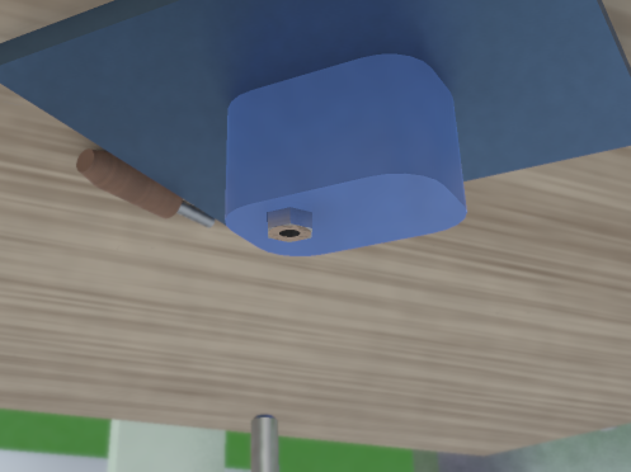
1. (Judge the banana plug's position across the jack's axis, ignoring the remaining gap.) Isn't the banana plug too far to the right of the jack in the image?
No
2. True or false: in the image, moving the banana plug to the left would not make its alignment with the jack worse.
False
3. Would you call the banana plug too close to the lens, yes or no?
Yes
